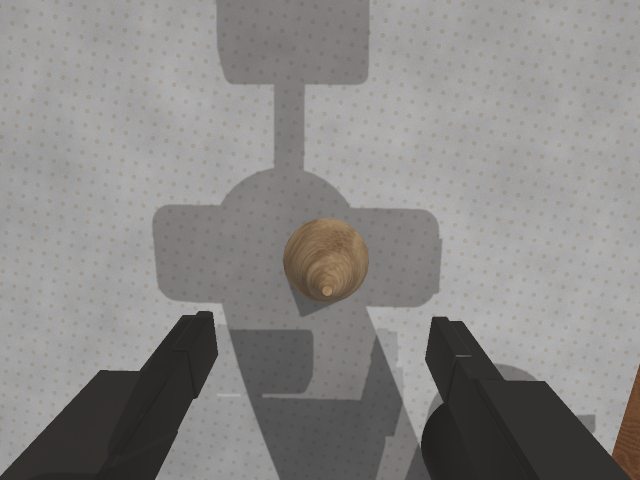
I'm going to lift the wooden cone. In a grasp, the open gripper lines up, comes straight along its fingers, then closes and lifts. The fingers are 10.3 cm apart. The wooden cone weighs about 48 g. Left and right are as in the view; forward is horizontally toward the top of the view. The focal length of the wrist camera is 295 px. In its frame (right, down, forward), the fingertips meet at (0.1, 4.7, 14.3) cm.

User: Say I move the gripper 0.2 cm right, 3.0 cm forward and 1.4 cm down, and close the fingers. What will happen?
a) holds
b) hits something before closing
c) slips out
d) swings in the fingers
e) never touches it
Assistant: a
